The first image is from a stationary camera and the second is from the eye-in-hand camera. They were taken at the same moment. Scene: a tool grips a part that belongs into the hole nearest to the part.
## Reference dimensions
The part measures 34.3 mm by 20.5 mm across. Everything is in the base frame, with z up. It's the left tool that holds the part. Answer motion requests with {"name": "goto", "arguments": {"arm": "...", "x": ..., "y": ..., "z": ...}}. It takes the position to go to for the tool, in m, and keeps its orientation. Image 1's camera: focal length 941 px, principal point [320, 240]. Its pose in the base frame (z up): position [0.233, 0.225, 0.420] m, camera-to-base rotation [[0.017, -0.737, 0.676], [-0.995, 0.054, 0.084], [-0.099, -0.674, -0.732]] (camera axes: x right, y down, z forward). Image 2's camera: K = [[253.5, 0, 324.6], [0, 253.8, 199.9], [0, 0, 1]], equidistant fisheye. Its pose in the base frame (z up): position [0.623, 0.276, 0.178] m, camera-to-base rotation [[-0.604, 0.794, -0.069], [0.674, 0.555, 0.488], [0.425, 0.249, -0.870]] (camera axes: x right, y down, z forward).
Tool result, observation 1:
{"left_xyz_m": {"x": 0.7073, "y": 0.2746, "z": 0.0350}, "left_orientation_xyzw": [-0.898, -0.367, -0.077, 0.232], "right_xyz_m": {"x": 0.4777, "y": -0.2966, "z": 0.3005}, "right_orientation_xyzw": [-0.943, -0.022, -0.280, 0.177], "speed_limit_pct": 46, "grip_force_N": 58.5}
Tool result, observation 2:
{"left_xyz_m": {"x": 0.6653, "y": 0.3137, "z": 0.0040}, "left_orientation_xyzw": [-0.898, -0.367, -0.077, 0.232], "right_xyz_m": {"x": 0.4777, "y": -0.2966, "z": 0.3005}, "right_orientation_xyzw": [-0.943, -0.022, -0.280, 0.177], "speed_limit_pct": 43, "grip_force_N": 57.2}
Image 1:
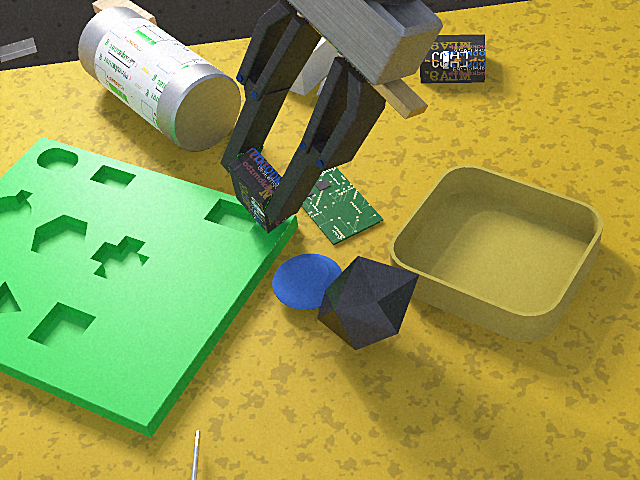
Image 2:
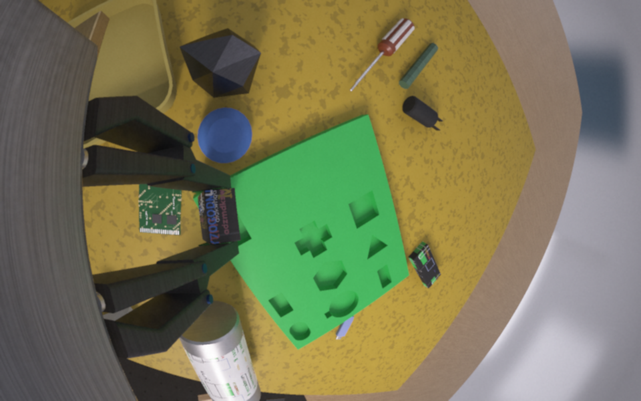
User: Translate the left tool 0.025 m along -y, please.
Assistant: {"name": "goto", "arguments": {"arm": "left", "x": 0.6653, "y": 0.2887, "z": 0.0040}}
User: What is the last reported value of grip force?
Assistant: 57.2 N
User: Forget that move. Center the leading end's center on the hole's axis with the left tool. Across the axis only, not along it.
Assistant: {"name": "goto", "arguments": {"arm": "left", "x": 0.6657, "y": 0.3357, "z": 0.0040}}
